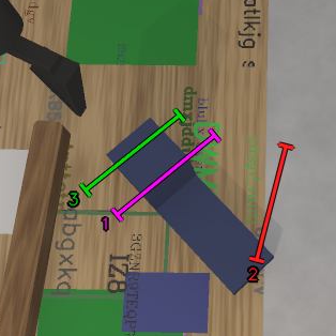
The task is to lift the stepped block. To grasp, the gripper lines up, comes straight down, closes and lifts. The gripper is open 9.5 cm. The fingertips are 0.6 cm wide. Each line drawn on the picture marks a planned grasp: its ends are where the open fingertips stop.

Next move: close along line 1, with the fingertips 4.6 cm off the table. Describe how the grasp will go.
It's held firmly, and lifts cleanly.
